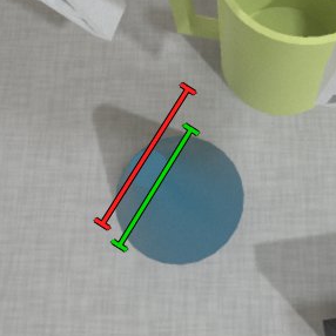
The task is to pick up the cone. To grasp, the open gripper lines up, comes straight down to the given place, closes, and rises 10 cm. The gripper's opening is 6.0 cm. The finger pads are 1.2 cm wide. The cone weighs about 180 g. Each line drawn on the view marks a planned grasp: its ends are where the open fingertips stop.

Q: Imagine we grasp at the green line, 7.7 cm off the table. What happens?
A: It's held firmly, and lifts cleanly.
